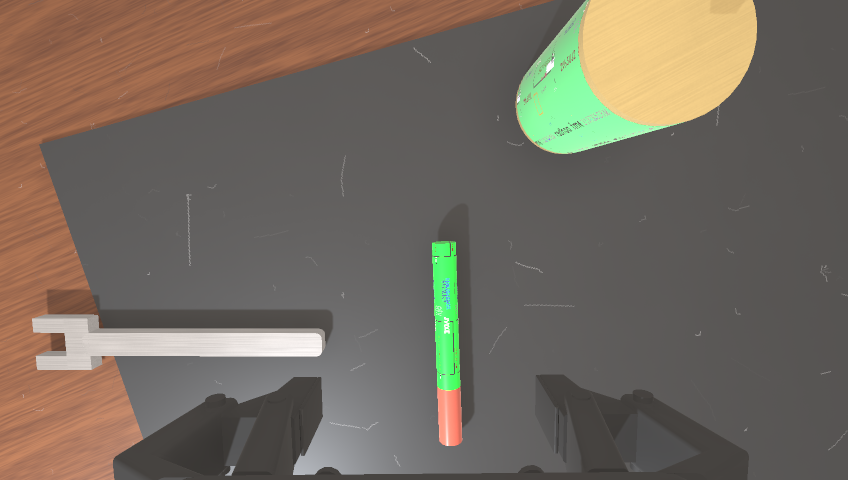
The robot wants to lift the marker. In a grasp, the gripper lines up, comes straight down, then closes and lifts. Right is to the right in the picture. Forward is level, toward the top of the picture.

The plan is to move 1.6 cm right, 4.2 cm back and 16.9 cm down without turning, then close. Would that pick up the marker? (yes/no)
yes

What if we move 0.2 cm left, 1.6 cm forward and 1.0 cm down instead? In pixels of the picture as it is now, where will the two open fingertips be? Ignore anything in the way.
[321, 332] and [522, 330]
